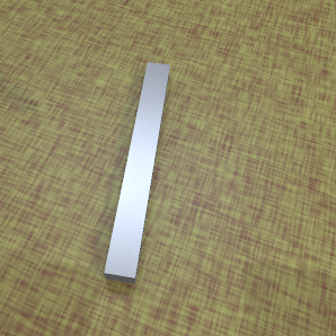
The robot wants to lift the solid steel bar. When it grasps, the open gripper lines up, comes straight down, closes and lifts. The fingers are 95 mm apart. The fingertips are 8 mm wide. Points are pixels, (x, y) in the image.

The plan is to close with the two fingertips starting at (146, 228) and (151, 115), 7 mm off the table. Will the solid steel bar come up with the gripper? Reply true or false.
false
